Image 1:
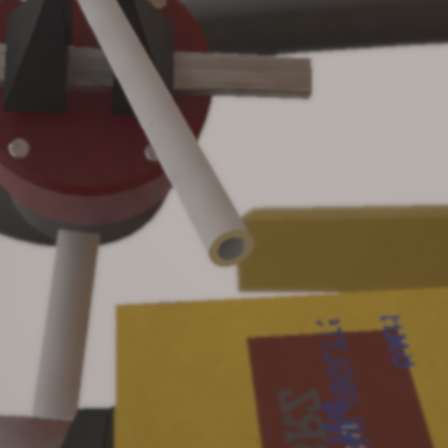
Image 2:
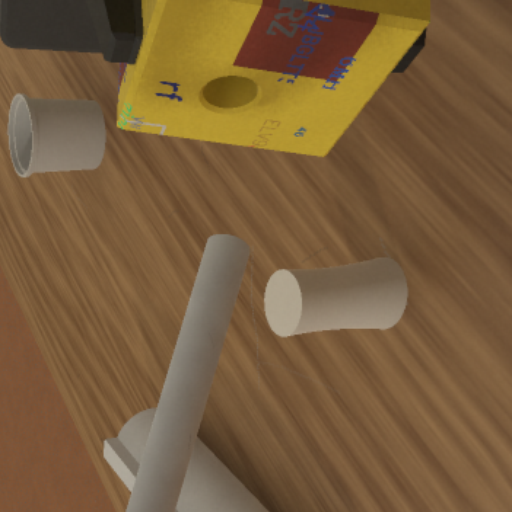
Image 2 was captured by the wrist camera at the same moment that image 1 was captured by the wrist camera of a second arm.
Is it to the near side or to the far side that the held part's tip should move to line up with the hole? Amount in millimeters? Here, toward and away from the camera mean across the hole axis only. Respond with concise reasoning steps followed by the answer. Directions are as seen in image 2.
Image 2: leading end at (228, 246), hole at (230, 95)
Image 1: leading end at (231, 248), hole at (252, 377)
Let g be the gap along the axis, d the offset away from image 2's camera, and s the offset to the right in image 2
s ≈ 0.4 mm
In image 2 it looks 21.4 mm out along the axis: 0.83 g + 0.55 d = 21.4
In image 1 it looks -0.5 mm across the axis (right is positive): 0.41 d + 0.91 s = -0.5
Solving: g = 27.2 mm, d = -2.1 mm
Final answer: Far side, 2.1 mm
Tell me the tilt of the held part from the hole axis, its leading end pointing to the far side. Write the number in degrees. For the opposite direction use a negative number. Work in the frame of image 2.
4
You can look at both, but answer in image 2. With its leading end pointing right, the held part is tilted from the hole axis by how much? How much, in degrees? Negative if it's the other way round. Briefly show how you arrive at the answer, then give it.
Leading end at (228, 246)
30 mm back along its center line: (176, 421)
If it were straight, that would be at (224, 432)
The difference has a component of 47.0 px left
At about 6.6 px/mm, that's 47.0 / 6.6 = 7.1 mm
Its back end leans asin(7.1 / 30) = 14° that way, so its leading end points right
Final answer: 14
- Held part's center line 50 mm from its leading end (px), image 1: (140, 80)
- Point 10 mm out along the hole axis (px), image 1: (244, 320)
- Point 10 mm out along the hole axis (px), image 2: (228, 152)
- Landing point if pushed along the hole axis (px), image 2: (232, 88)
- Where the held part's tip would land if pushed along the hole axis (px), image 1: (250, 388)
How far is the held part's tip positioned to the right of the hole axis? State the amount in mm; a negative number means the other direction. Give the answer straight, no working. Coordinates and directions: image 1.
-0.5
